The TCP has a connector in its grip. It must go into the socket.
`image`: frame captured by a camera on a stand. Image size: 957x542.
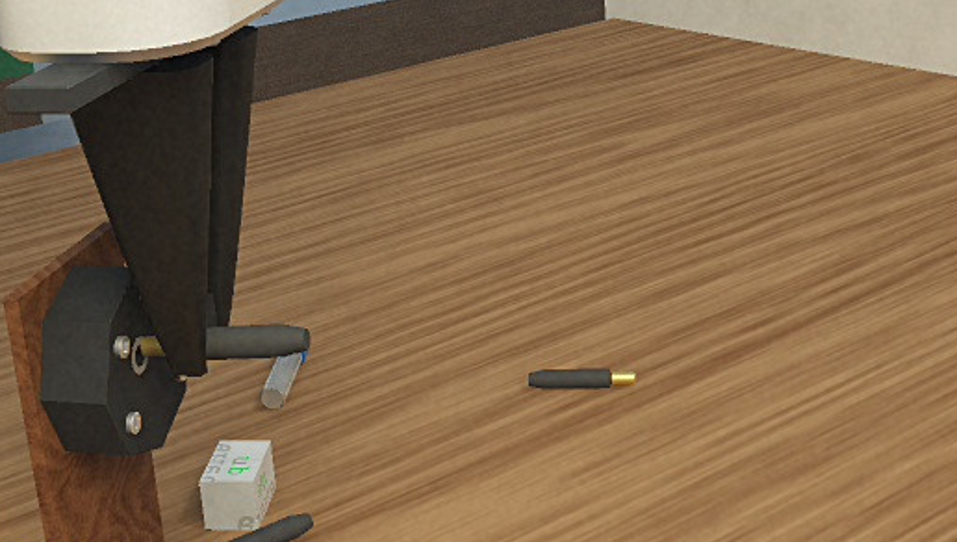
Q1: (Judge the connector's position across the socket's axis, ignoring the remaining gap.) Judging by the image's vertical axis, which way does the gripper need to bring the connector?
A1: Down
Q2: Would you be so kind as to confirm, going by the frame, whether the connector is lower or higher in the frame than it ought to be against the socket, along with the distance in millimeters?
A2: Higher, 2.3 mm
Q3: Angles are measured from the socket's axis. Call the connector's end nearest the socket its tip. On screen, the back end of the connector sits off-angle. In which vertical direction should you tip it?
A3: Down
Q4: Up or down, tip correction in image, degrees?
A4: Up 5°
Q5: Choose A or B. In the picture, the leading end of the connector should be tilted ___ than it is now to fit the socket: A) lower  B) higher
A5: B
